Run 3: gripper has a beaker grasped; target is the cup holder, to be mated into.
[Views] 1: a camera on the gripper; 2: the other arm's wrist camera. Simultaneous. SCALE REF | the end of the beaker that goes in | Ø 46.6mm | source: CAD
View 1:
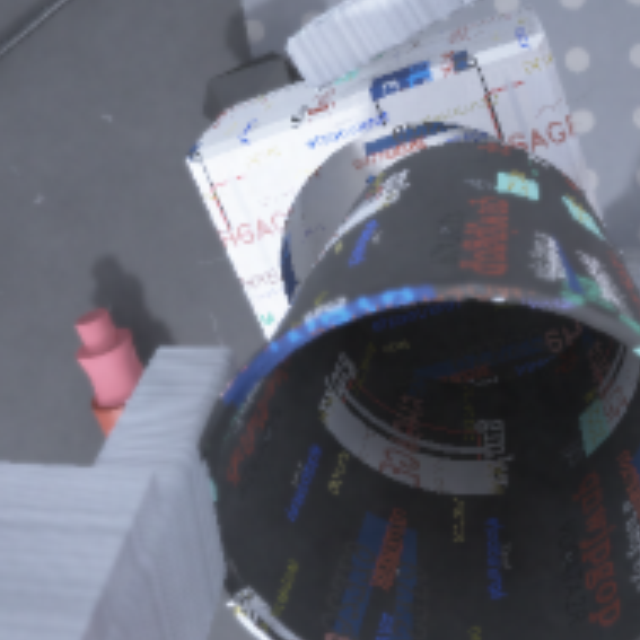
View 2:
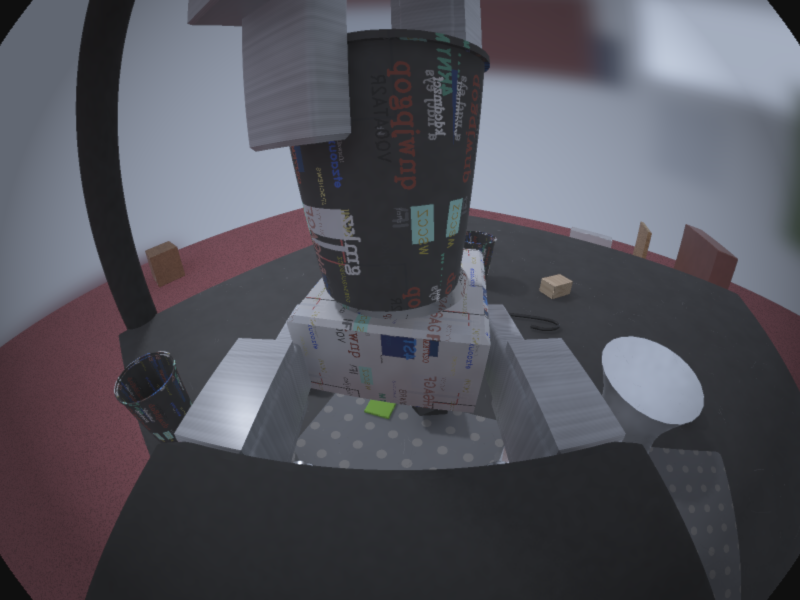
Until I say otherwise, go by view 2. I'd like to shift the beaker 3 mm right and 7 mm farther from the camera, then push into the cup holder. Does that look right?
Yes. It's already straight, so go ahead.
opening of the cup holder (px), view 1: (428, 267)
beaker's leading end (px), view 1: (472, 270)
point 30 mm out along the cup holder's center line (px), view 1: (422, 346)
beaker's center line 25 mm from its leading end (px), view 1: (470, 341)
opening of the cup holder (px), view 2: (398, 276)
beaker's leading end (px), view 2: (391, 274)
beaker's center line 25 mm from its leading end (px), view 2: (387, 203)
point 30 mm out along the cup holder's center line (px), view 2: (396, 199)
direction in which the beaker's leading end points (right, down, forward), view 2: [0.04, 0.85, 0.52]
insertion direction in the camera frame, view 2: [0.02, 0.84, 0.55]
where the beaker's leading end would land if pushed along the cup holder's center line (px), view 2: (391, 287)
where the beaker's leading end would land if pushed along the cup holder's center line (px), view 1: (471, 258)
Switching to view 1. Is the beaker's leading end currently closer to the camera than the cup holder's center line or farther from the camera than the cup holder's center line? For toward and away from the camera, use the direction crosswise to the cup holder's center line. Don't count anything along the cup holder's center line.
closer
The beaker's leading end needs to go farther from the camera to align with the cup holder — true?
yes
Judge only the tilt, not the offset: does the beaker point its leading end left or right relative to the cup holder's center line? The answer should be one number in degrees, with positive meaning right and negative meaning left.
1
